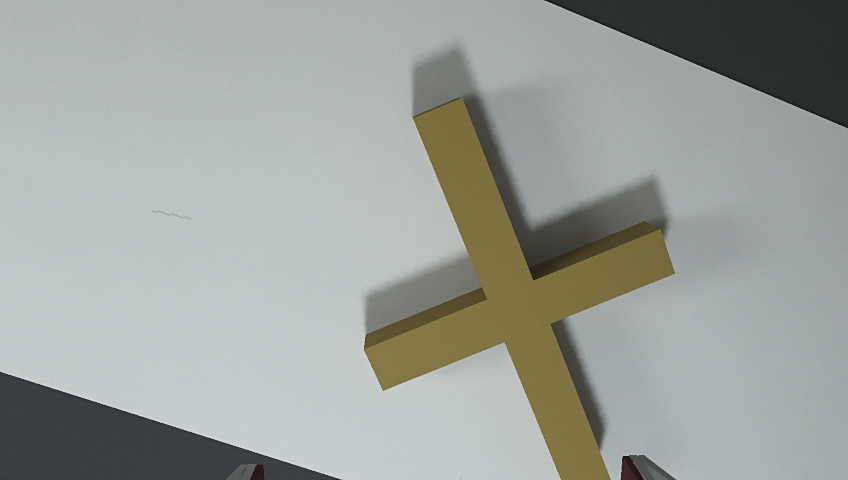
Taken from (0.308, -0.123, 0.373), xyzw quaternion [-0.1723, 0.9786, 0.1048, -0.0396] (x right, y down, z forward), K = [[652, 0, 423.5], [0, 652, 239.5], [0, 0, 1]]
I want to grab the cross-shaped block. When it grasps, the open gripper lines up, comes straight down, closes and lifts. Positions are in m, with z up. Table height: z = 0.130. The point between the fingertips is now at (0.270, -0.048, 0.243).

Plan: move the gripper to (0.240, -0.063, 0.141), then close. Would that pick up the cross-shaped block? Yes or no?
Yes

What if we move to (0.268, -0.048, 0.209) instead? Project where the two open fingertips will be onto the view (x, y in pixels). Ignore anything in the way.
(296, 409) and (587, 403)

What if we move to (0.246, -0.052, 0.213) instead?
(377, 427) and (670, 421)
